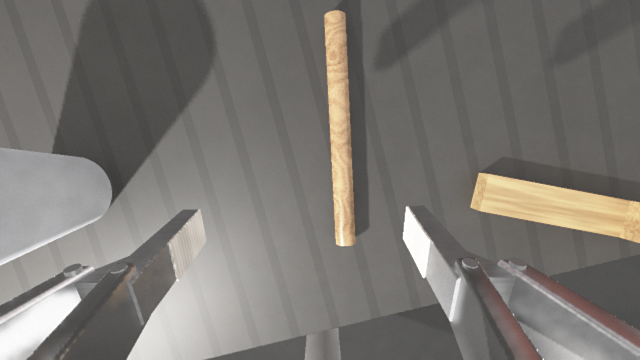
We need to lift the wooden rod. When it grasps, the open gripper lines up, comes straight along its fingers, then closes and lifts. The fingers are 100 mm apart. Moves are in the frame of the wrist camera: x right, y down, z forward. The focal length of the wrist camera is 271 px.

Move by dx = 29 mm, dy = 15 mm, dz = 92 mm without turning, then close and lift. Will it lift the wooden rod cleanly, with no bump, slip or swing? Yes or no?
Yes

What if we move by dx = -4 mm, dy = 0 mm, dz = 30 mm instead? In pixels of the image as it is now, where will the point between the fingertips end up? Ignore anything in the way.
[300, 216]
